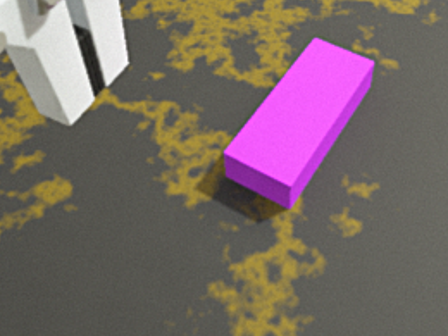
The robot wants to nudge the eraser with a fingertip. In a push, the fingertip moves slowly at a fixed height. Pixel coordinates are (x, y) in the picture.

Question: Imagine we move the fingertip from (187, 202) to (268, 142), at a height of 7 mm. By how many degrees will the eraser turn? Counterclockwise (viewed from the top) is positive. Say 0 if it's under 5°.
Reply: 0
